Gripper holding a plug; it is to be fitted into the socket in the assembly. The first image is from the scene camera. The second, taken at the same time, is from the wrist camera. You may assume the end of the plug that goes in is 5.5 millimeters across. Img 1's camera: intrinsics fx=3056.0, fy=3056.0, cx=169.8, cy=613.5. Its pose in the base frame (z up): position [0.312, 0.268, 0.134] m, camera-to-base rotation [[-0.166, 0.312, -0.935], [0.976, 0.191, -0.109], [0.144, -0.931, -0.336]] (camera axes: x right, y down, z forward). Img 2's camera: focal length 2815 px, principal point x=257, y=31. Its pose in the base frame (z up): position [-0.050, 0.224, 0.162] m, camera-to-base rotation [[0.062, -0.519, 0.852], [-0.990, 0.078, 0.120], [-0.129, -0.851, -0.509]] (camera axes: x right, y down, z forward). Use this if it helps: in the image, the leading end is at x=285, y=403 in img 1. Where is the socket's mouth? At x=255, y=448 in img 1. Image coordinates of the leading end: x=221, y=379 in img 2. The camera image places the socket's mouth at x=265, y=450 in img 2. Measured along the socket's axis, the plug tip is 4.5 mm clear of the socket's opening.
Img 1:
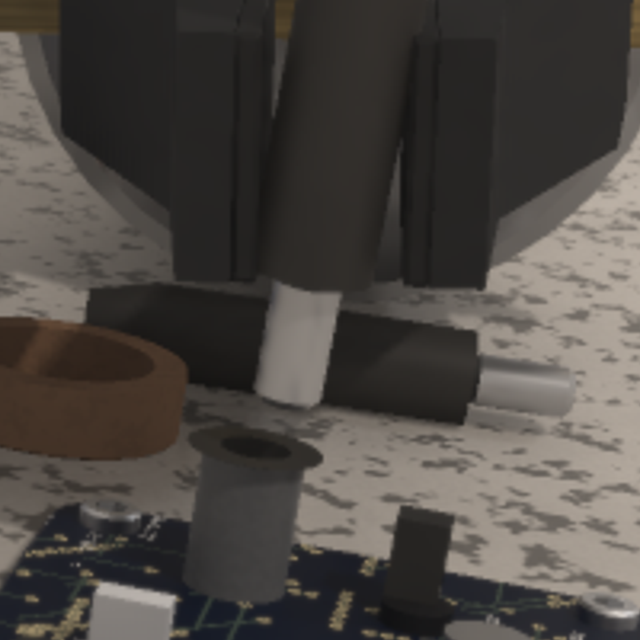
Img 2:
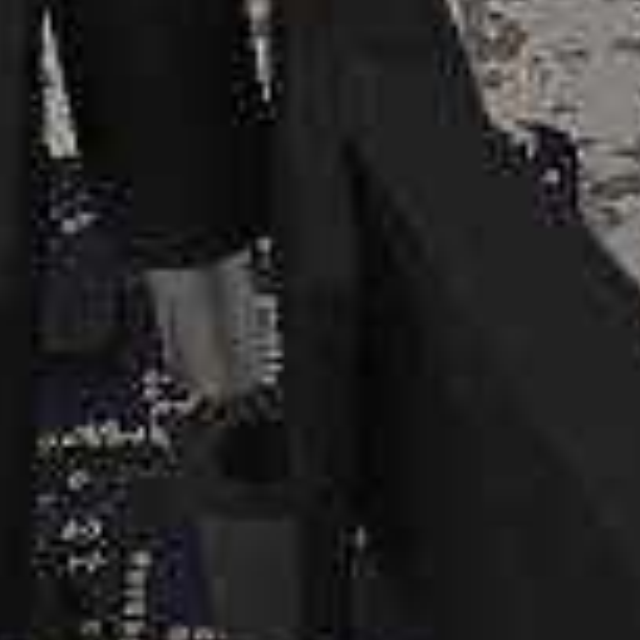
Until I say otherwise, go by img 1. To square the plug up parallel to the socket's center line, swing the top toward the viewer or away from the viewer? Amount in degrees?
1° away
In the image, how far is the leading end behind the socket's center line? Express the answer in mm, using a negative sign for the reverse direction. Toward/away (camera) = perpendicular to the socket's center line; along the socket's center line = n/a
-1.0
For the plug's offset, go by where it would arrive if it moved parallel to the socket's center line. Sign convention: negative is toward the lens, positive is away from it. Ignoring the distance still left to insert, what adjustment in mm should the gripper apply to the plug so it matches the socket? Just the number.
1.0
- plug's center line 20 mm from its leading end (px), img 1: x=330, y=163
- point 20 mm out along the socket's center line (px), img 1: x=294, y=211
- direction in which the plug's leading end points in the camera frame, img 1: [-0.17, 0.92, 0.35]
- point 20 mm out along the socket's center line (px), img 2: x=216, y=151
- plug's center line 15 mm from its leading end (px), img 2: x=176, y=152
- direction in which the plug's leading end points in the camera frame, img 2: [0.15, 0.85, 0.50]
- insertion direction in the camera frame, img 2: [0.13, 0.85, 0.51]
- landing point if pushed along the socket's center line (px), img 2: x=232, y=443
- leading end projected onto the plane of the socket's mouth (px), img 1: x=276, y=455
